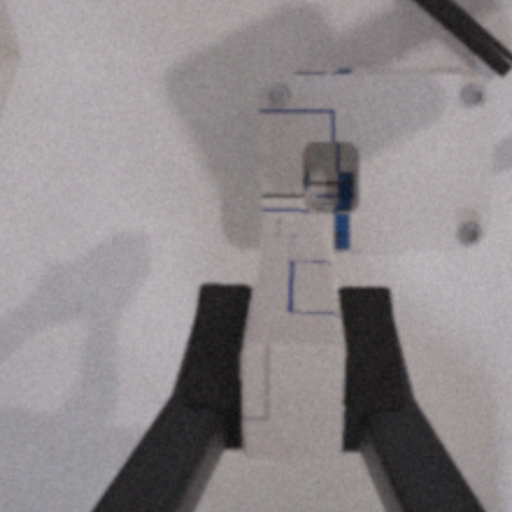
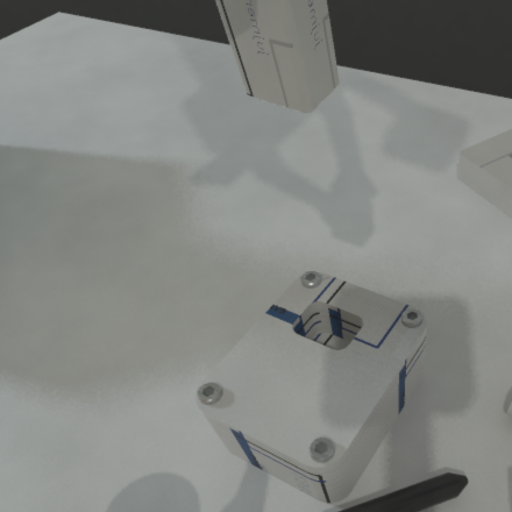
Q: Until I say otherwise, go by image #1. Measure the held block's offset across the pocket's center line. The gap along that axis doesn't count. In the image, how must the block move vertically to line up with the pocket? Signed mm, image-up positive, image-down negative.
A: -1.6 mm
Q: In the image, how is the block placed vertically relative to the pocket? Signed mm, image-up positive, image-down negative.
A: +1.6 mm
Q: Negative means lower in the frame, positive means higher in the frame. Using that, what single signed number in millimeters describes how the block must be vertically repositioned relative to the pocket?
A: -1.6 mm
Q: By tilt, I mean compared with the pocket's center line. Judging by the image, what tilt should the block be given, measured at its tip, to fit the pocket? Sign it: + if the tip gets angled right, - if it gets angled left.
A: 8°
